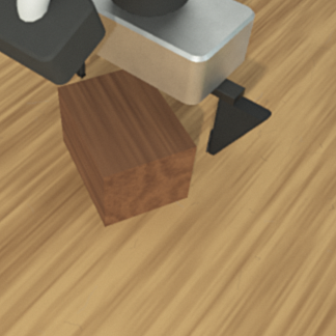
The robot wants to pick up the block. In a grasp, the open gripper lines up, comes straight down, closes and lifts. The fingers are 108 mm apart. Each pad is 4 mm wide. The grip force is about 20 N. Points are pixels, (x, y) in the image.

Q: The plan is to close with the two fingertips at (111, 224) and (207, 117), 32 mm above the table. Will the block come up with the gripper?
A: No
